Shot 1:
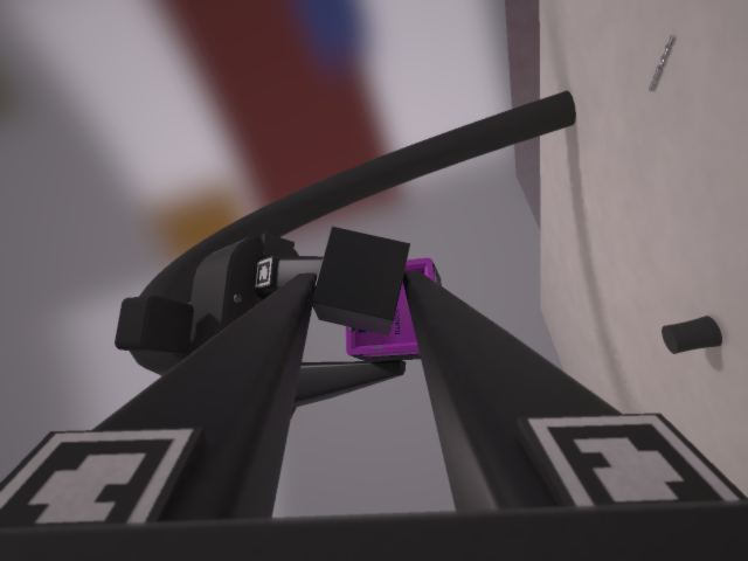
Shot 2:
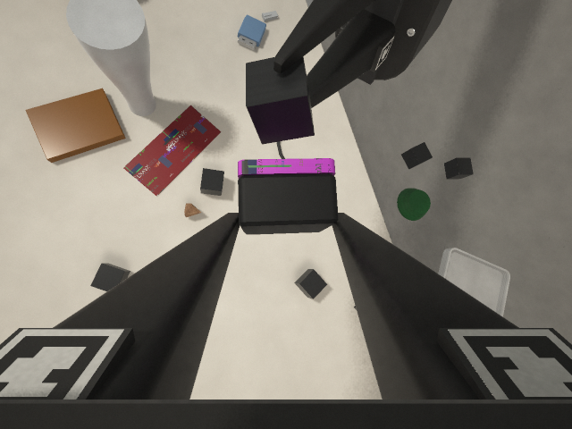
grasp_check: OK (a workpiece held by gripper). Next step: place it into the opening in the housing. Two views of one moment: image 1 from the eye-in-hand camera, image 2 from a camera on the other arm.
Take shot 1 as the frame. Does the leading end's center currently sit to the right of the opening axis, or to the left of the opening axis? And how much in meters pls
0.005 m left
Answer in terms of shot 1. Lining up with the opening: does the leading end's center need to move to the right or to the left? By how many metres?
0.005 m right
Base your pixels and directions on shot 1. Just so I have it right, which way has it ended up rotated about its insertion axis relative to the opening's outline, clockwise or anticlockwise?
Clockwise
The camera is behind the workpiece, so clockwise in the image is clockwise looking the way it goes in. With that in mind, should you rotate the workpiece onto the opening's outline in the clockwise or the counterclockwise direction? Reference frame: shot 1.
Rotate it in the counterclockwise direction.
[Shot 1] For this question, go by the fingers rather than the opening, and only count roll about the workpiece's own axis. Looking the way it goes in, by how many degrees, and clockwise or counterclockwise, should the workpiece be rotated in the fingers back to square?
It should be rotated 14° counterclockwise back to square.
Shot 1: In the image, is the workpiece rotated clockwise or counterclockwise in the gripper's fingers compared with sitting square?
clockwise
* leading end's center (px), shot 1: (361, 294)
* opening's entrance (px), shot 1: (389, 306)
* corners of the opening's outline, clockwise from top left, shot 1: (353, 274), (424, 266), (429, 340), (354, 346)
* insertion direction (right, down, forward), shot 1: [0.27, 0.28, 0.92]
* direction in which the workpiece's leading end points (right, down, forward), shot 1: [-0.03, 0.30, 0.95]
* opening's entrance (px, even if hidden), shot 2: (283, 172)
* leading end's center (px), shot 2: (282, 122)
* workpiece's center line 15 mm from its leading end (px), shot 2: (280, 95)
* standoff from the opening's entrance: 0.020 m
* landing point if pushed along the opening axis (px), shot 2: (284, 169)
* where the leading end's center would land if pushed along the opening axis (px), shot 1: (377, 307)
